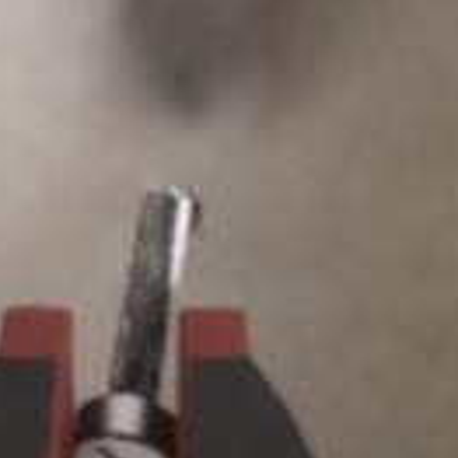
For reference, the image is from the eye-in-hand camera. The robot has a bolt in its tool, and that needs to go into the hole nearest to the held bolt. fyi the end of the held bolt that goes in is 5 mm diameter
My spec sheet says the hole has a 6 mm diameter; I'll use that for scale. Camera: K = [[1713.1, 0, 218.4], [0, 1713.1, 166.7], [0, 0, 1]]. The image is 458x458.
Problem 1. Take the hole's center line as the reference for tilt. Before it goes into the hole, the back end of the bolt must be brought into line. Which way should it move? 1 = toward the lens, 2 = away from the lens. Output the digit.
1
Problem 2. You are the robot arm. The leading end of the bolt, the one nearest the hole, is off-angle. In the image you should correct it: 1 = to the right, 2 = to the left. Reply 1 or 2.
2
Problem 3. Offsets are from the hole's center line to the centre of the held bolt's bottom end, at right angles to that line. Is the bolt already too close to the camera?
Yes
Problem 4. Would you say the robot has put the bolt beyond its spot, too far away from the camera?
No
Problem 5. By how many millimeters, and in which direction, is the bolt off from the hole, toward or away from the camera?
9.1 mm toward the camera
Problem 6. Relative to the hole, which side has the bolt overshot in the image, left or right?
Left
